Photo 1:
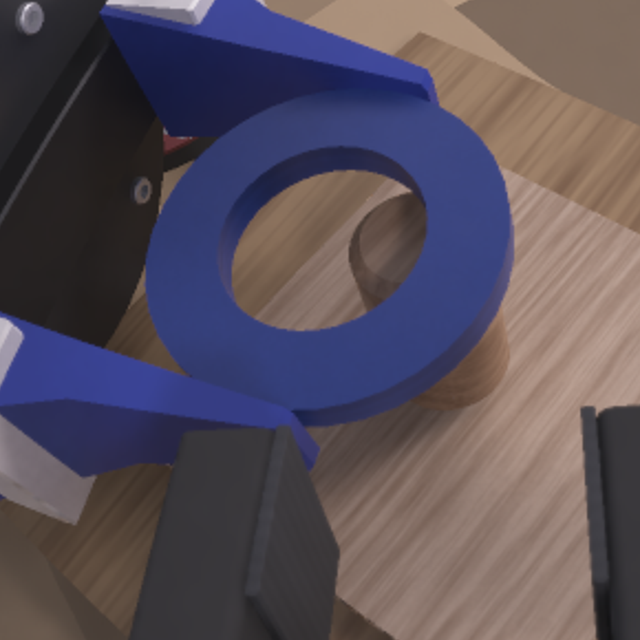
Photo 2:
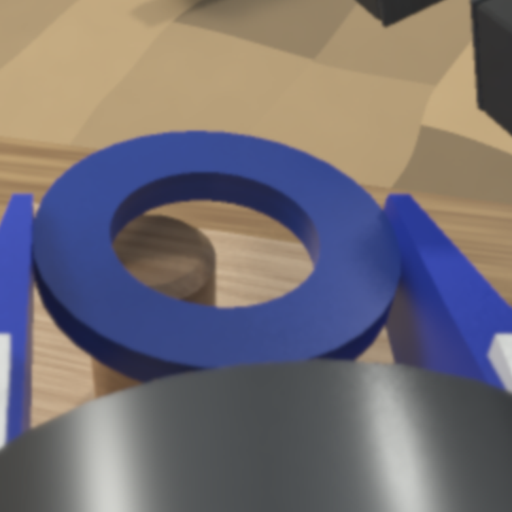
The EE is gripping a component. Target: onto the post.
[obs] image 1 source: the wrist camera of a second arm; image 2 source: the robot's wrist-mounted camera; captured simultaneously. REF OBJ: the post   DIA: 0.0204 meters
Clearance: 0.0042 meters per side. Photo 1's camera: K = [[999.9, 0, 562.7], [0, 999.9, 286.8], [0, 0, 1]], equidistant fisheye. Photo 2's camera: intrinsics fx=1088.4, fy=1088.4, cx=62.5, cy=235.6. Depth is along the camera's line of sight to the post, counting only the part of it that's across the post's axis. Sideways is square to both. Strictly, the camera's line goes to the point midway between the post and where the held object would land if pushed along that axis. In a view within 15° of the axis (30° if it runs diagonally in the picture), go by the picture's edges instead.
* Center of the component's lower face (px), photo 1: (330, 255)
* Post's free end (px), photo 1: (416, 235)
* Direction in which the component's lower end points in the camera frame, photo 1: [0.07, 0.51, 0.86]
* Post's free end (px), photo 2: (147, 248)
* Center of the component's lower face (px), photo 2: (210, 264)
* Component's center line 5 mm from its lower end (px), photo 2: (213, 237)
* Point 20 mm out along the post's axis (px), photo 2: (142, 139)
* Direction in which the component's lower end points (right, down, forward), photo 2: [0.00, 0.76, 0.64]
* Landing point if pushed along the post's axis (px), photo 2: (210, 284)
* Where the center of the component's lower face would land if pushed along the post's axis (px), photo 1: (337, 272)
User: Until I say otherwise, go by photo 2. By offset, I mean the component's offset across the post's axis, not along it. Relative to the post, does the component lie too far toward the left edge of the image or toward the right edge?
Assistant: It lies too far toward the right edge.
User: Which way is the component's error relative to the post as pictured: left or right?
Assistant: Right
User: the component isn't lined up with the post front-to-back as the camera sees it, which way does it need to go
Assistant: back, away from the camera
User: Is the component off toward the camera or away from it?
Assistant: toward
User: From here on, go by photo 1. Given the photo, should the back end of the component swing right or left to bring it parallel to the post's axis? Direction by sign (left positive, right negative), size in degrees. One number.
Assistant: -3
